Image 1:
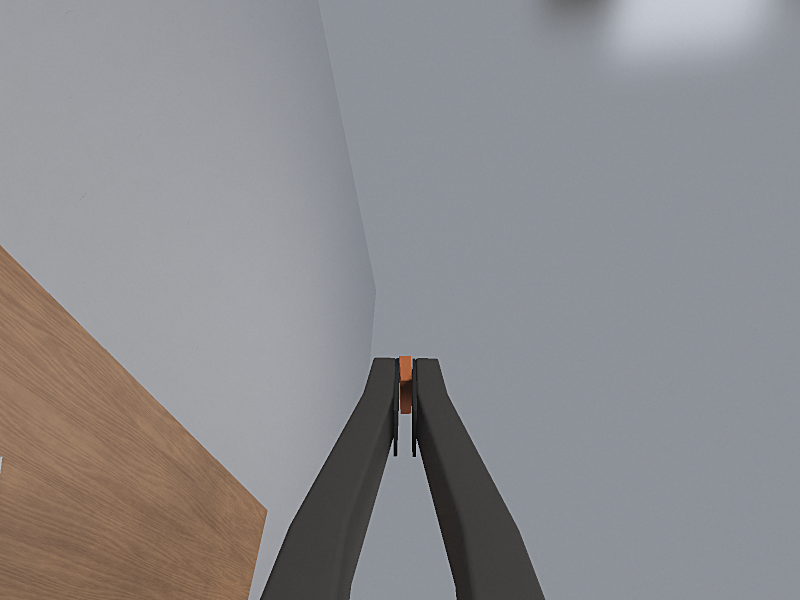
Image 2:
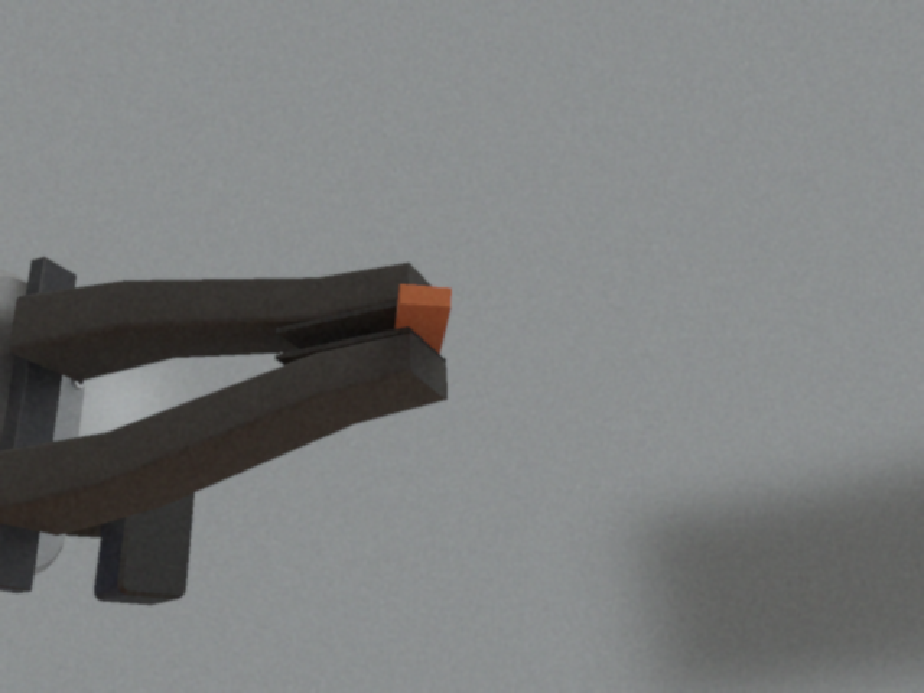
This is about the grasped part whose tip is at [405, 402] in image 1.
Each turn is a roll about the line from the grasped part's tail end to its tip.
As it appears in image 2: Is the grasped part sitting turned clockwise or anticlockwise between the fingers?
Clockwise
